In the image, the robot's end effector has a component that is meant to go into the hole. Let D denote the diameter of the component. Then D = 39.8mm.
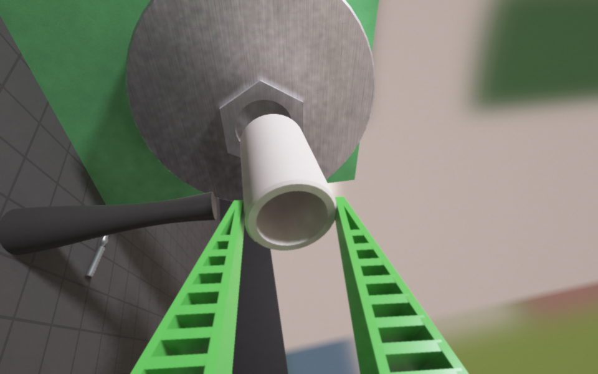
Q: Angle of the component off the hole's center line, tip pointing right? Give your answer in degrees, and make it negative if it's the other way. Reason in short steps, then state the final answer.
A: Tip at (272, 145)
50 mm back along its center line: (285, 193)
If it were straight, that would be at (285, 193)
The difference has a component of 0.0 px right
At about 2.11 px/mm, that's 0.0 / 2.11 = 0.0 mm
Its back end leans asin(0.0 / 50) = 0° that way
So: 0

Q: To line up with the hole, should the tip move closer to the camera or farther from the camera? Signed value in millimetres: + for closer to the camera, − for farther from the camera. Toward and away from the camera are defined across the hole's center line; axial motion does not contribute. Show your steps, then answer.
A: Tip at (272, 145), hole at (264, 128)
Gap along the axis ≈ 29.7 mm
Pushed straight in, it lands at (267, 125)
Its miss has a component of 2.0 px closer to the camera
Scale that way ≈ 1.33 px/mm
Offset = 2.0 / 1.33 = 1.5 mm
So: -1.5
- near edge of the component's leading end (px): (265, 115)
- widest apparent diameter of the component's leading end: 64 px
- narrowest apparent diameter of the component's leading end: 57 px
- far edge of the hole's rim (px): (270, 152)
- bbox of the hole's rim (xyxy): [235, 99, 292, 153]
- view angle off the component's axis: 28 degrees
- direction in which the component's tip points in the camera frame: [-0.20, -0.58, 0.79]
